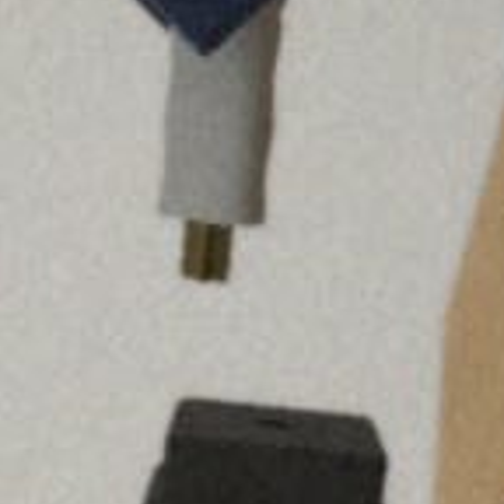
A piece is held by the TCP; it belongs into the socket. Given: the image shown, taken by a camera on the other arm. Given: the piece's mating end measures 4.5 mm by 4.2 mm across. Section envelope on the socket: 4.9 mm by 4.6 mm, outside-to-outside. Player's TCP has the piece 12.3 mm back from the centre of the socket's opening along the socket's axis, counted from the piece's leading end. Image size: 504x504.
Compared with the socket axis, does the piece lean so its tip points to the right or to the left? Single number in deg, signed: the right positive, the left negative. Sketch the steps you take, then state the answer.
Tip at [205, 279]
10 mm back along its center line: [215, 167]
If it were straight, that would be at [215, 167]
The difference has a component of 0.0 px to the left
At about 11.3 px/mm, that's 0.0 / 11.3 = 0.0 mm
Its tail end leans asin(0.0 / 10) = 0° that way
=> 0

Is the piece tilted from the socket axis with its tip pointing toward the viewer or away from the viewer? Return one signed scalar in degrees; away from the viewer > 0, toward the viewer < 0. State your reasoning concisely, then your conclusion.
If it were straight, the piece would be seen about 85° from end-on
It's seen about 81° from end-on
Its tail end leans 85 - 81 = 4° toward the viewer, so its tip points away from the viewer
=> +4

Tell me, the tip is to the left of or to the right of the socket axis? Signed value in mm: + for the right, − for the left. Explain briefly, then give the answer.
Tip at [205, 279], socket at [276, 424]
Gap along the axis ≈ 12.3 mm
Pushed straight in, it lands at [192, 414]
Its miss has a component of 85.4 px to the left
Scale that way ≈ 11.05 px/mm
Offset = 85.4 / 11.05 = 7.7 mm
=> -7.7

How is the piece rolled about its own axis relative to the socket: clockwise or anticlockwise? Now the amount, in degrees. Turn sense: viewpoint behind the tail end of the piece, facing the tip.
Hard to tell from this view: probably between 37° clockwise and 3° clockwise. A closer look or another angle would help.

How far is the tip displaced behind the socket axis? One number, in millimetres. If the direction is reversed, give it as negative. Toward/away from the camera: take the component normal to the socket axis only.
+0.4

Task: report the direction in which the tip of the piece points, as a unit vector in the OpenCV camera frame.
[-0.06, 0.97, 0.22]

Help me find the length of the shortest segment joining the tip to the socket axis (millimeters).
7.7 mm
